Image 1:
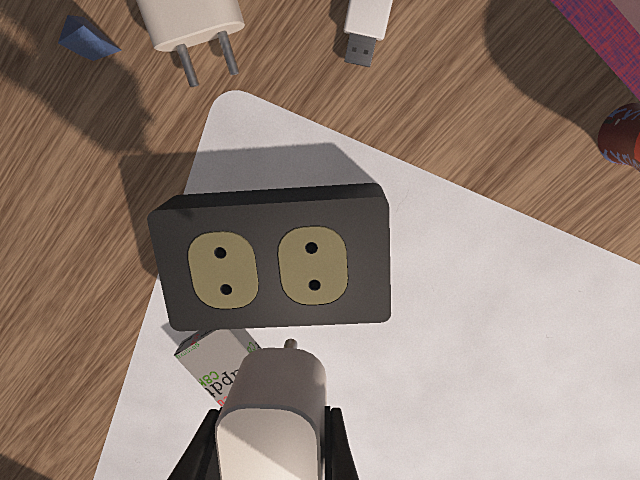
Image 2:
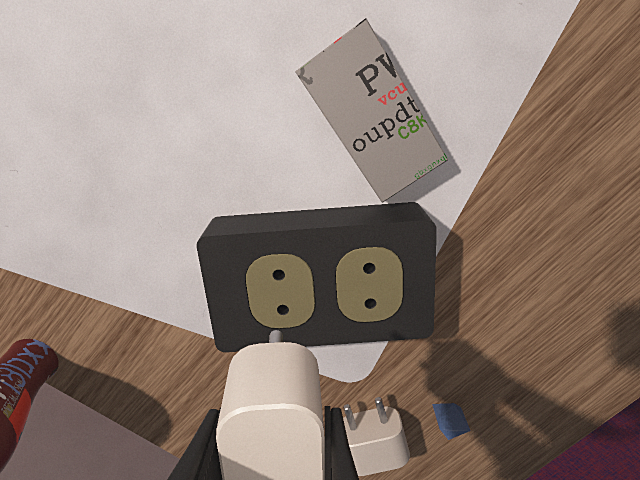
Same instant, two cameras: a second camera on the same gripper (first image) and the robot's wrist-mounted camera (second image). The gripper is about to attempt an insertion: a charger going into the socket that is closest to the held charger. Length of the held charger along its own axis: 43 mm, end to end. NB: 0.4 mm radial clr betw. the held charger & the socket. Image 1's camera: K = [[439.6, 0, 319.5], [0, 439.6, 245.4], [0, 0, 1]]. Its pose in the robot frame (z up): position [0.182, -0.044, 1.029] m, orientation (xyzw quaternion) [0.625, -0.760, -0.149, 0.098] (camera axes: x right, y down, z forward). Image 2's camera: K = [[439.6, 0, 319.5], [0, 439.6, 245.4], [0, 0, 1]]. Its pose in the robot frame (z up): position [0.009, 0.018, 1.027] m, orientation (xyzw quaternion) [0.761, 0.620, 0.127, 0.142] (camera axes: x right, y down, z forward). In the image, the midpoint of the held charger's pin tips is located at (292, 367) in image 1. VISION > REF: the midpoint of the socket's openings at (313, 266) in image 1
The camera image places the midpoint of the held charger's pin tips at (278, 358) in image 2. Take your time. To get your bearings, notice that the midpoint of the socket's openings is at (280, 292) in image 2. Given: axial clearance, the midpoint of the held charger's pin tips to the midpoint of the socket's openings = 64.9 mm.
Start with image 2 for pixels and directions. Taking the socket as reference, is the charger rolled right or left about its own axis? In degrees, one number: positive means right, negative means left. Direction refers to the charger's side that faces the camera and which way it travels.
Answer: 3
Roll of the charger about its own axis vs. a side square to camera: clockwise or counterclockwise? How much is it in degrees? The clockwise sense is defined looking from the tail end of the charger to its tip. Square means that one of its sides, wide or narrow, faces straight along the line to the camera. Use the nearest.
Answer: 6 degrees counterclockwise
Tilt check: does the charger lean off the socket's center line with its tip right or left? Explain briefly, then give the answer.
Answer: Tip at (278, 358)
30 mm back along its center line: (274, 427)
If it were straight, that would be at (270, 425)
The difference has a component of 4.7 px right
At about 3.67 px/mm, that's 4.7 / 3.67 = 1.3 mm
Its tail end leans asin(1.3 / 30) = 2° that way, so its tip points left
So: Left
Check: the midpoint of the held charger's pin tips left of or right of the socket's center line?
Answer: Right
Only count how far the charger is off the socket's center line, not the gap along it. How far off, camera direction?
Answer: 9.9 mm too close to the camera.
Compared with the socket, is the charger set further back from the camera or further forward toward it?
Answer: Further forward
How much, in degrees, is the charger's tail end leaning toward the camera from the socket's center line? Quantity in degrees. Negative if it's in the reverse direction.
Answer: -1
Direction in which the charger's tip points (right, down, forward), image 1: [0.08, -0.33, 0.94]
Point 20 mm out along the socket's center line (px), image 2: (277, 314)
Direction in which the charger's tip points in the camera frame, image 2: [-0.06, -0.39, 0.92]
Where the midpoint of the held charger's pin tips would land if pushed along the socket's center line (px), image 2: (287, 274)
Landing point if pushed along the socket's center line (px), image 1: (305, 285)
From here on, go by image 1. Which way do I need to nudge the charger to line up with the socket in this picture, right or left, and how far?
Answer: Right, 2.2 mm
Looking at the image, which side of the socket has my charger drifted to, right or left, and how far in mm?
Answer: Left, 2.2 mm
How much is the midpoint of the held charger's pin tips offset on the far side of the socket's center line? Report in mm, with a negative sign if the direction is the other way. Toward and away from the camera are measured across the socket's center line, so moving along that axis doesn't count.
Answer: 9.9
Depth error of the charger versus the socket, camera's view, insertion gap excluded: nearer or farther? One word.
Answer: farther
